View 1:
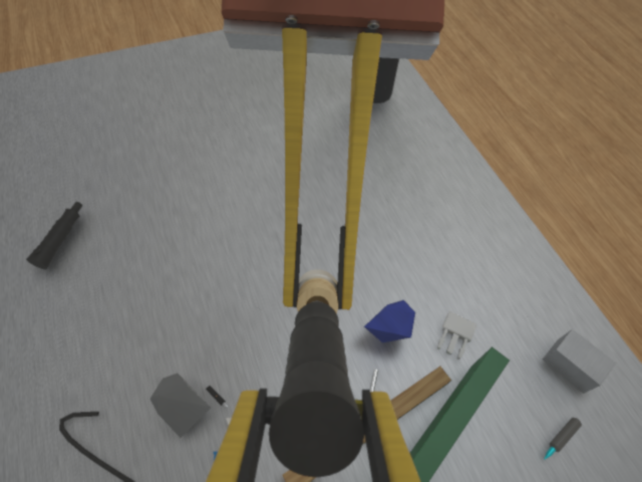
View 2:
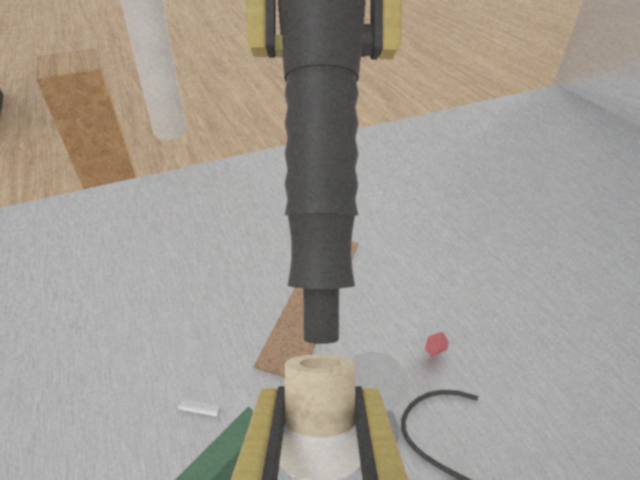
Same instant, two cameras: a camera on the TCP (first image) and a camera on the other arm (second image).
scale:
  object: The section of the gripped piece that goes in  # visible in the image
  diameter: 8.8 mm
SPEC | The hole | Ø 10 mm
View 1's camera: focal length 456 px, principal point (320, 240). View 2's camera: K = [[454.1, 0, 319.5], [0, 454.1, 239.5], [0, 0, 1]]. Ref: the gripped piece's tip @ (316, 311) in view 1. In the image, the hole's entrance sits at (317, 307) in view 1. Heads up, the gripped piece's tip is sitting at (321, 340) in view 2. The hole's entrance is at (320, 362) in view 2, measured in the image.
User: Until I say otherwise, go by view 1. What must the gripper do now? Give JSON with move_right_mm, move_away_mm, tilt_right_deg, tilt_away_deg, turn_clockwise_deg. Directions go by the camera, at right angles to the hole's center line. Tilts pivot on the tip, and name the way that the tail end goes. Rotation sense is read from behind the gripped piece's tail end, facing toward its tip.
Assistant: {"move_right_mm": 0.3, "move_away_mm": 0.3, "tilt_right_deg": 0, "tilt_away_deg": 0, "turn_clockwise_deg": 0}
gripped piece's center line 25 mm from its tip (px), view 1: (316, 335)
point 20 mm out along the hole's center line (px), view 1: (317, 325)
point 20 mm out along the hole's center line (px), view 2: (320, 280)
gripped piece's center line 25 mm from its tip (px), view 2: (321, 237)
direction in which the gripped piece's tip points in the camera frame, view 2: [0.00, 1.00, -0.01]
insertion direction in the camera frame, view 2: [0.00, 1.00, -0.01]
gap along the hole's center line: 0.6 cm
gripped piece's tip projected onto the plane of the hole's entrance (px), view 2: (321, 363)
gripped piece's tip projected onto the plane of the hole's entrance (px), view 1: (316, 306)
